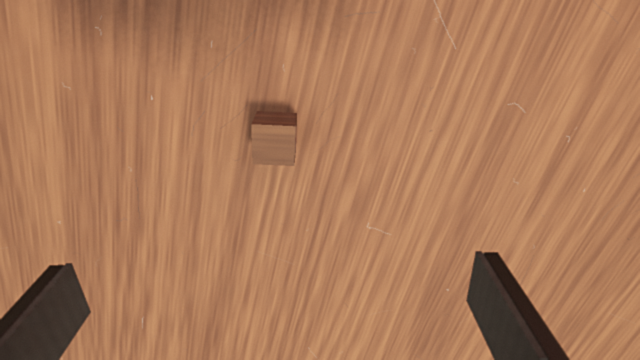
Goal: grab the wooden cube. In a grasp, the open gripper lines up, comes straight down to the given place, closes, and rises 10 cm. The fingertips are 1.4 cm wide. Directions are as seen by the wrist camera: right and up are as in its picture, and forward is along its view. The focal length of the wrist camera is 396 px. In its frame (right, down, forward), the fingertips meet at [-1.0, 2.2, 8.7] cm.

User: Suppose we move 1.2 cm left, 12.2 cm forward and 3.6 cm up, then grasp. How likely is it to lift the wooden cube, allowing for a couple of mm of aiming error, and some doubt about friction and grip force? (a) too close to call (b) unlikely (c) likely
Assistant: c

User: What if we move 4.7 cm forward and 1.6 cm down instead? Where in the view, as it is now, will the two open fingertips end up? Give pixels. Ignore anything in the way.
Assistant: [166, 298] and [417, 290]

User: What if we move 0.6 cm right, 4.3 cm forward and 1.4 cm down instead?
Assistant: [179, 293] and [438, 285]

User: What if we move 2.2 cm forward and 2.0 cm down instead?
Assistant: [129, 338] and [439, 329]
